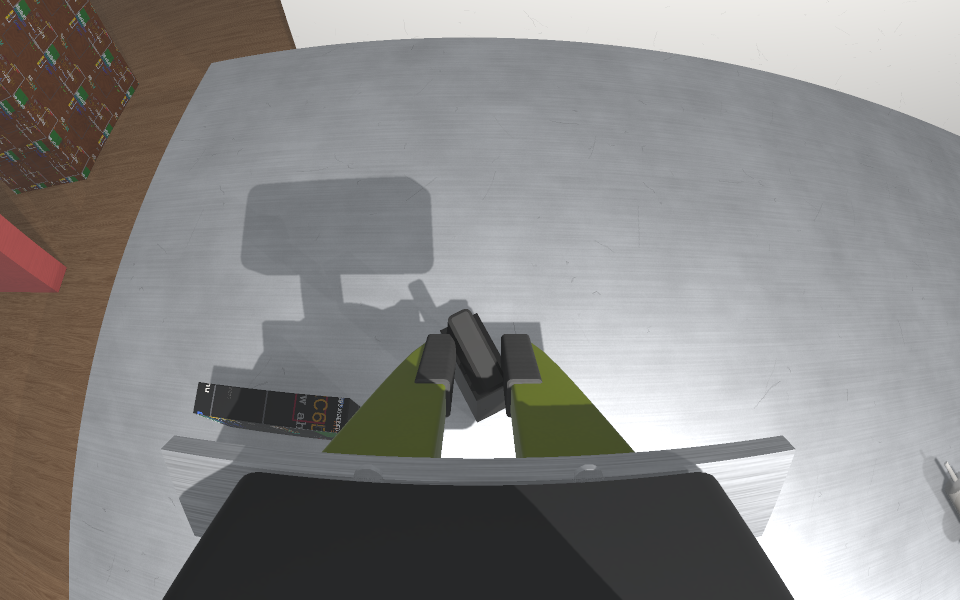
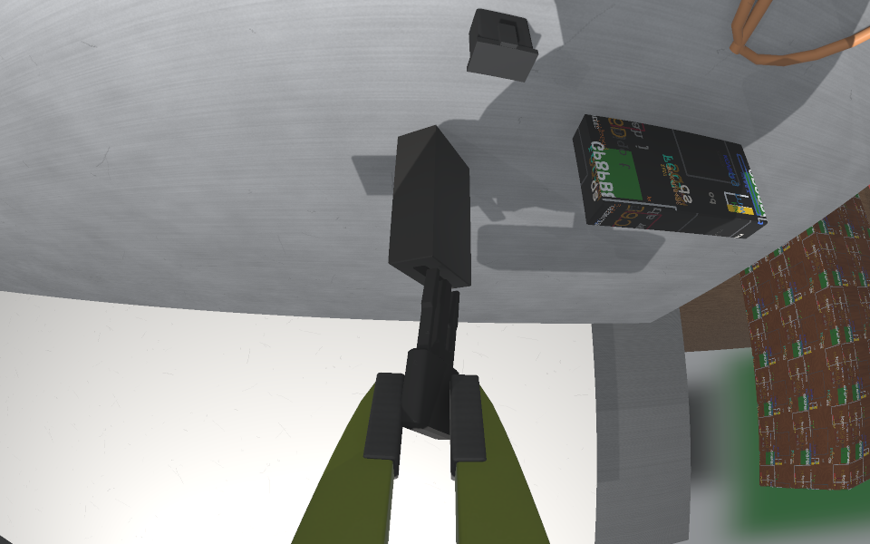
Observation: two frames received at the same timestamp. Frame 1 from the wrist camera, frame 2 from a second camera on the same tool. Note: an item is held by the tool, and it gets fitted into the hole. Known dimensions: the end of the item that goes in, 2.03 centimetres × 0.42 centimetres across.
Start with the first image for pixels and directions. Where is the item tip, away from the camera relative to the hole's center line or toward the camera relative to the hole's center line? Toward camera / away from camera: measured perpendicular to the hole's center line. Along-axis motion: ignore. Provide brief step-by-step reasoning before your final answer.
The first image: tip at [466, 368], hole at [476, 355]
The second image: tip at [443, 281], hole at [432, 276]
Let g be the gap along the axis, d the offset away from the first image's camera, and s the offset to the right in the first image
s ≈ -4.4 mm
In the first image it looks -4.8 mm out along the axis: 0.29 g + 0.96 d + 0.04 s = -4.8
In the second image it looks 1.9 mm out along the axis: 0.94 g + 0.34 d + 0.02 s = 1.9
Solving: g = 4.3 mm, d = -6.1 mm
Final answer: Toward
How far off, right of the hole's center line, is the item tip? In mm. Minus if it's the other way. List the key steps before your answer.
Tip at [466, 368], hole at [476, 355]
Gap along the axis ≈ 4.4 mm
Pushed straight in, it lands at [466, 370]
Its miss has a component of 11.1 px left
Scale that way ≈ 2.52 px/mm
Offset = 11.1 / 2.52 = 4.4 mm
Final answer: -4.4
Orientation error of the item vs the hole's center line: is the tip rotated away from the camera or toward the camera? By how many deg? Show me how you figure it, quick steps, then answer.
Tip at [466, 368]
50 mm back along its center line: [476, 350]
If it were straight, that would be at [462, 321]
The difference has a component of 29.1 px toward the camera
At about 3.32 px/mm, that's 29.1 / 3.32 = 8.8 mm
Its tail end leans asin(8.8 / 50) = 10° that way, so its tip points away from the camera
Final answer: Away, 10°
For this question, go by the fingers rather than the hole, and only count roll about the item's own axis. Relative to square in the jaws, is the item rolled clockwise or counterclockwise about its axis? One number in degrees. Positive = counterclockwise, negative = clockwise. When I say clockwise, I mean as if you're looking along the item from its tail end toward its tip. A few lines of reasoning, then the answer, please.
Across its tip, its midline runs from [455, 347] to [477, 388]
Square in the fingers, that would run from [466, 344] to [466, 391]
So it's rolled about 28° counterclockwise
Final answer: 28
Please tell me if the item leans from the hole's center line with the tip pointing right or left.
Left
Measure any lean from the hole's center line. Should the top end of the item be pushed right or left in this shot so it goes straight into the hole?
Left.
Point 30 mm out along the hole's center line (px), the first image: [476, 329]
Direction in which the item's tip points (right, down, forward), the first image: [-0.08, 0.25, 0.97]
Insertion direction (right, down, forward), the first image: [0.00, 0.41, 0.91]
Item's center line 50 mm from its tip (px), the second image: [428, 426]
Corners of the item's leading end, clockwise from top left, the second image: [426, 269], [437, 267], [460, 293], [449, 294]
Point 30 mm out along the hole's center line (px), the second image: [430, 358]
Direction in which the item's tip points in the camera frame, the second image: [0.10, -0.85, 0.51]
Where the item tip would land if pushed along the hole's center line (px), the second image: [444, 270]
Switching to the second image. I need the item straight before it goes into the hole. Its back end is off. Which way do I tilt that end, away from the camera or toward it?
Away from the camera.
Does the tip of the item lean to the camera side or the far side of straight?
It leans to the far side, by 10°.
